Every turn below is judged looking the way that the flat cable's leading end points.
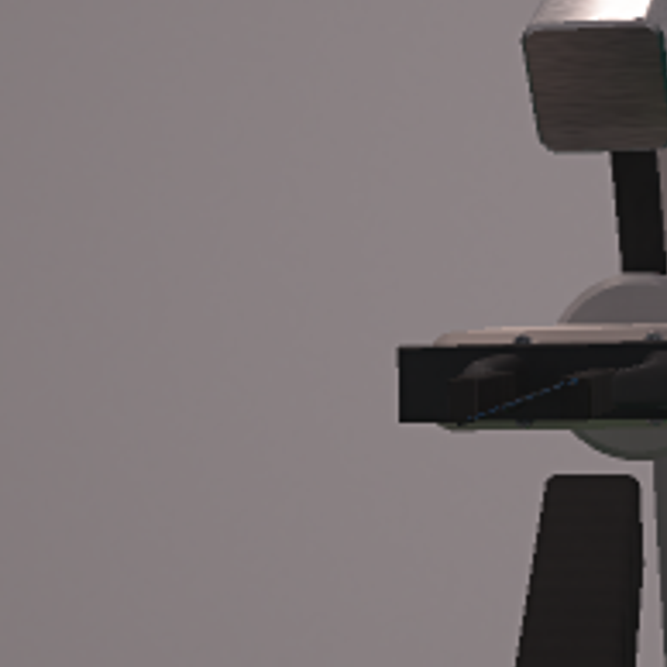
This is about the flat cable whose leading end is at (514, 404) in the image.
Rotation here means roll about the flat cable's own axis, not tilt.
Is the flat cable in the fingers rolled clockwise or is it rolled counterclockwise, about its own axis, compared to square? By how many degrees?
19 degrees clockwise
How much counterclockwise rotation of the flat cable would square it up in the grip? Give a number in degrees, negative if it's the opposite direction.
19
